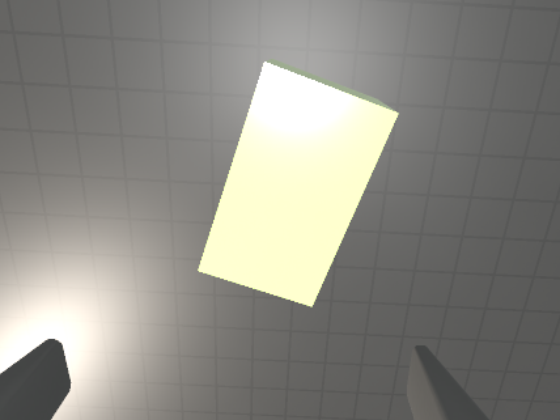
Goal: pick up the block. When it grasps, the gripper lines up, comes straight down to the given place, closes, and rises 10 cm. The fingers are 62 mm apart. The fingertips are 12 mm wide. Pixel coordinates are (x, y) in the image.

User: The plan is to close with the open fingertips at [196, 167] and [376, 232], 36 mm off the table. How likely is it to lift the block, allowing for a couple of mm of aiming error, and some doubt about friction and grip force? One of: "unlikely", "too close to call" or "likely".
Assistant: too close to call
